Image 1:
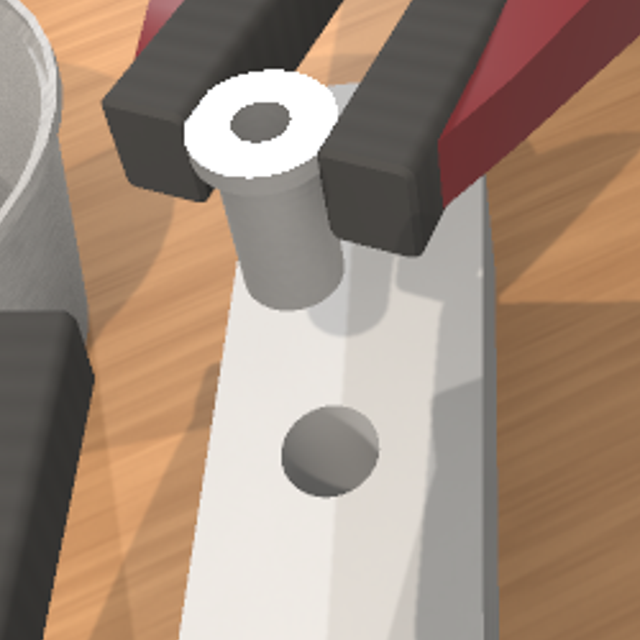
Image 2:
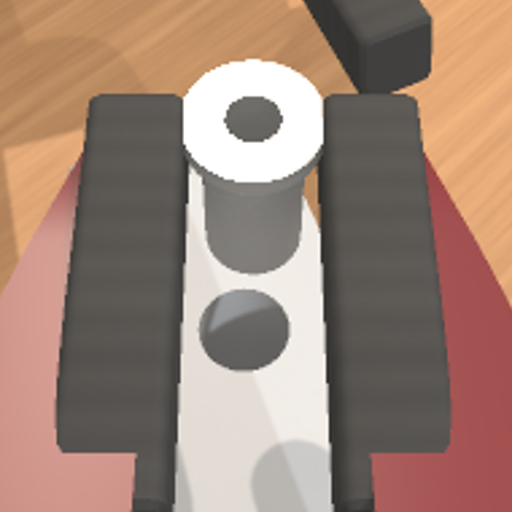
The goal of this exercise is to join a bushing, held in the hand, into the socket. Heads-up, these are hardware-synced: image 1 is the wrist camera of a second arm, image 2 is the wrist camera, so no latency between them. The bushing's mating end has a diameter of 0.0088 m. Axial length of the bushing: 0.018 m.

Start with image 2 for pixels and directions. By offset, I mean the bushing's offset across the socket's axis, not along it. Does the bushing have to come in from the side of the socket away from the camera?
No

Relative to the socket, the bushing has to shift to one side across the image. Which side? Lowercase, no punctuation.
left

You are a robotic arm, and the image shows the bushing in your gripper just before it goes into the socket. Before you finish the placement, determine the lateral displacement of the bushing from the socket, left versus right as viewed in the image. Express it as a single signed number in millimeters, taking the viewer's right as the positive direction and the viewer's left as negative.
+1.0 mm

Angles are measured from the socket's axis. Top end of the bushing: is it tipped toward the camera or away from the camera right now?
toward

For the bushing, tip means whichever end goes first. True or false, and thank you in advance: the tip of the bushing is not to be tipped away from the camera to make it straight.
True

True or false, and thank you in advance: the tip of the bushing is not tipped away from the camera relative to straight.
False
